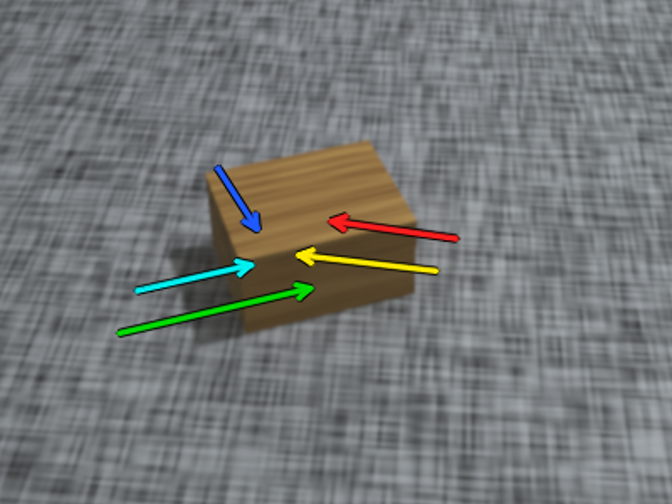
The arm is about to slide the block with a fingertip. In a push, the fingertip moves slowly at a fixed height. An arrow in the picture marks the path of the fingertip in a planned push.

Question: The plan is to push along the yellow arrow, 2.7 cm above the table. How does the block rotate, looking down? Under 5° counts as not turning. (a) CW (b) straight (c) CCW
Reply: a

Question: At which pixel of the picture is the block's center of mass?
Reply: (309, 233)

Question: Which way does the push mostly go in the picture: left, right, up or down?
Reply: left

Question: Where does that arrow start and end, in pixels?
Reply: From (436, 271) to (299, 255)
